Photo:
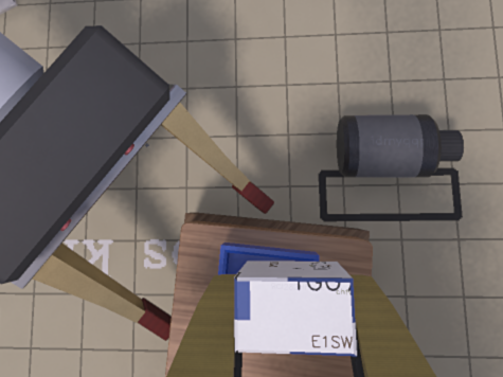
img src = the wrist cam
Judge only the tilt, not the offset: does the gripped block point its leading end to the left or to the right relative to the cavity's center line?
right
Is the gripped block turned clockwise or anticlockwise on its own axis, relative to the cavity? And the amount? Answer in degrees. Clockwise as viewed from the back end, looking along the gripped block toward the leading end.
6° anticlockwise
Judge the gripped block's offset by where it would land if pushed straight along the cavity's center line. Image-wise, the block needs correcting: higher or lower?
Lower
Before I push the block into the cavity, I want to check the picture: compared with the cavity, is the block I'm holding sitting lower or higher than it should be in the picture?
higher
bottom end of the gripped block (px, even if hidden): (292, 288)
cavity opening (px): (266, 285)
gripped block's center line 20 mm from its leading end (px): (293, 301)
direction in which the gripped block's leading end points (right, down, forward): [0.13, 0.17, 0.98]
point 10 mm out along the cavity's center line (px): (266, 290)
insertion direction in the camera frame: [0.10, 0.16, 0.98]
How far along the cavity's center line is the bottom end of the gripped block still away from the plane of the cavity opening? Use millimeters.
Hard to tell from nearly end-on: about 17 to 35 mm. A look from the side would settle it.
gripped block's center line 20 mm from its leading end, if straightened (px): (295, 301)
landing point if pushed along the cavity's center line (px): (289, 277)
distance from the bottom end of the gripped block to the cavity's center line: 8.9 mm
